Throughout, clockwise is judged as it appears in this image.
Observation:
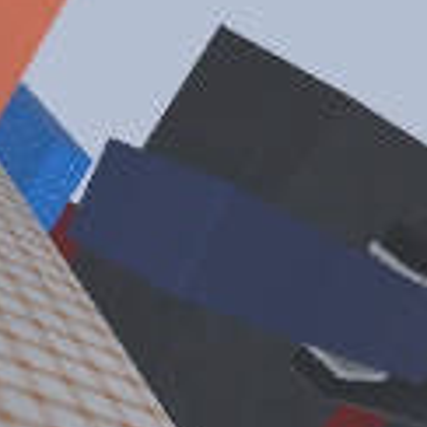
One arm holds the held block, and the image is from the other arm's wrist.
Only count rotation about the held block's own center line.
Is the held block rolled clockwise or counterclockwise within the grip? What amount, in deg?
counterclockwise, 15°
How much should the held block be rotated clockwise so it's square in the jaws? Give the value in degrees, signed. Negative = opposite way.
15
